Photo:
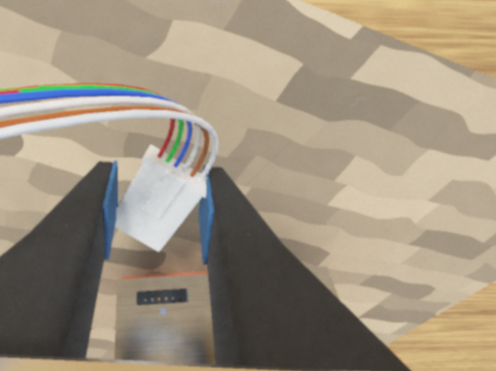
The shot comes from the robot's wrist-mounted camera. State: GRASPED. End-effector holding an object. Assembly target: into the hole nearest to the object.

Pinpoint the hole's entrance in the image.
(162, 296)

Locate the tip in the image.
(135, 232)

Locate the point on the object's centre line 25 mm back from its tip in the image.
(171, 180)

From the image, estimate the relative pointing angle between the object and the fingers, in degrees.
80°

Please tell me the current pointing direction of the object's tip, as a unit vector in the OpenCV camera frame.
[-0.43, 0.67, 0.61]

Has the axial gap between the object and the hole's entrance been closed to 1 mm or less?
No

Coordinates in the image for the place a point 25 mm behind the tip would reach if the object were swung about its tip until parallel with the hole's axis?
(128, 175)

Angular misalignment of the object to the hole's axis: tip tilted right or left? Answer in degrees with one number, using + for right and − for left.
-27

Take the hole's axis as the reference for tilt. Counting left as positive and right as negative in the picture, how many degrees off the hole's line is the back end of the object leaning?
-27°

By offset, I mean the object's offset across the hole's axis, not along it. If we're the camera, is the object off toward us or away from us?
away from us

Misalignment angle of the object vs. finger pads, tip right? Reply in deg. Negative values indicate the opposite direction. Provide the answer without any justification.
-23

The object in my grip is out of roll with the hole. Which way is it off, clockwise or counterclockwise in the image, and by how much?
Clockwise, by 21°.

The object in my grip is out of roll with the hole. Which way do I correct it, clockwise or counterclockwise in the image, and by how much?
Counterclockwise, by 21°.

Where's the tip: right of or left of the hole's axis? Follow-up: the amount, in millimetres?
Left, 6.5 mm

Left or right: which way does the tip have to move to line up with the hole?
Right

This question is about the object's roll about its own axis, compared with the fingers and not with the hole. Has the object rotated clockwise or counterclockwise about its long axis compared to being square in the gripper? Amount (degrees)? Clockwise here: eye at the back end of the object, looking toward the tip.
Clockwise, 16°

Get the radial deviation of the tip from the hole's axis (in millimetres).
7.7 mm
